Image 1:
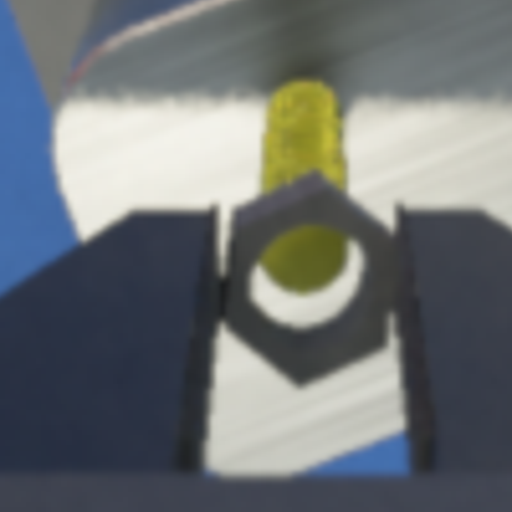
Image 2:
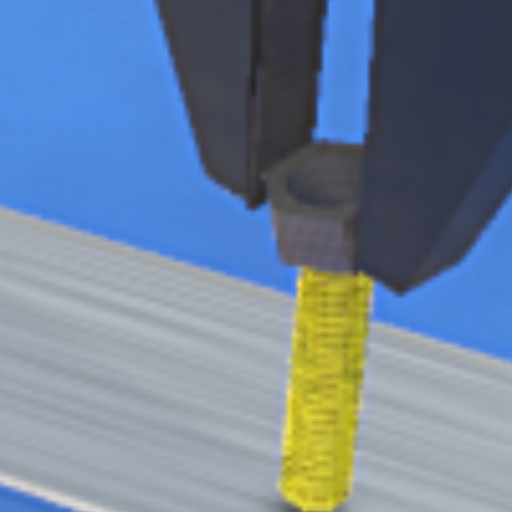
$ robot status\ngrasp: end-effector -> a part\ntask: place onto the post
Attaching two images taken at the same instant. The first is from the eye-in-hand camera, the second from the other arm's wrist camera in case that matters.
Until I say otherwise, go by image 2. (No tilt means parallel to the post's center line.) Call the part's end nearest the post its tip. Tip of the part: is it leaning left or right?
Right.
